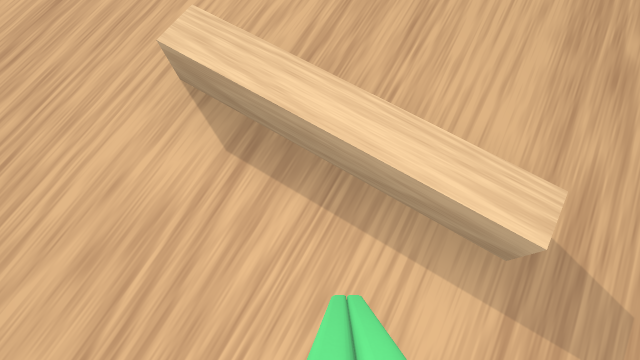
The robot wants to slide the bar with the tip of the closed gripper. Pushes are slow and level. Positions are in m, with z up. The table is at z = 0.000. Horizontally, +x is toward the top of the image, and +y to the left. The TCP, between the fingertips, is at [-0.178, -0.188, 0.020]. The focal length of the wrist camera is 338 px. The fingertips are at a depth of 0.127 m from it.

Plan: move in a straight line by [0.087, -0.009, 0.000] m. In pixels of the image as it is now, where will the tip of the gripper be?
[360, 103]

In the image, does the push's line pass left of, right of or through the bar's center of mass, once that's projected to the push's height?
Right of it

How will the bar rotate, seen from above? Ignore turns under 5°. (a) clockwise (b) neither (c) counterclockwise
c

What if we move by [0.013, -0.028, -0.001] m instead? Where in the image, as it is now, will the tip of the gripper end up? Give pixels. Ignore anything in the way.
[415, 265]
